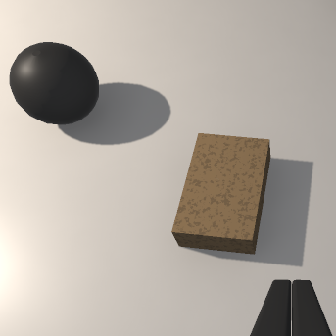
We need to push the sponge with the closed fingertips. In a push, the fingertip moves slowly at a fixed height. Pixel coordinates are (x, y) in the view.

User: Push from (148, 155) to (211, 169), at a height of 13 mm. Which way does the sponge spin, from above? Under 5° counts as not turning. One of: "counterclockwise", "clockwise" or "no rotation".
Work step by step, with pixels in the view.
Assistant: In the view, it goes mostly right.
The center of mass is at (225, 191).
The push's line passes above the center of mass.
Pushing right, above the center of mass, turns it clockwise.
Answer: clockwise
